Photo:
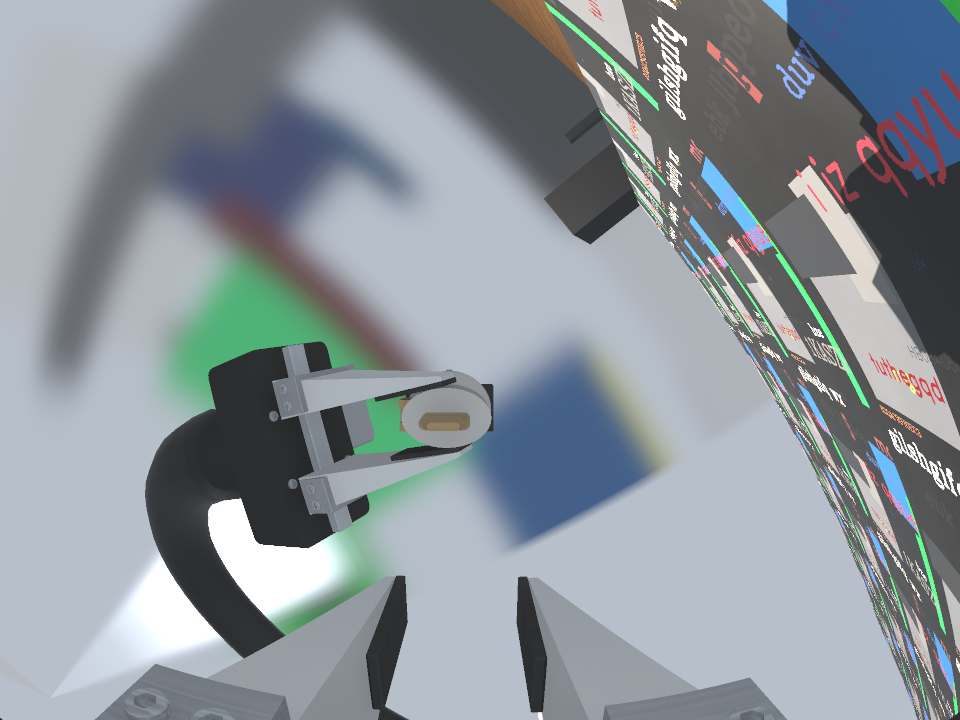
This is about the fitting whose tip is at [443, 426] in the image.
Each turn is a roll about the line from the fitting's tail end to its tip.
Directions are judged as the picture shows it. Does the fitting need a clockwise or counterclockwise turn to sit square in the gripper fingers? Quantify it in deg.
14.0° counterclockwise
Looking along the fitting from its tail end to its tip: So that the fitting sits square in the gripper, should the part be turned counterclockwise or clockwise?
clockwise
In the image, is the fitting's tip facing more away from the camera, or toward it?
toward
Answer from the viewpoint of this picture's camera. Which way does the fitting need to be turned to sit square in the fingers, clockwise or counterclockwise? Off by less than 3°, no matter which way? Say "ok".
counterclockwise
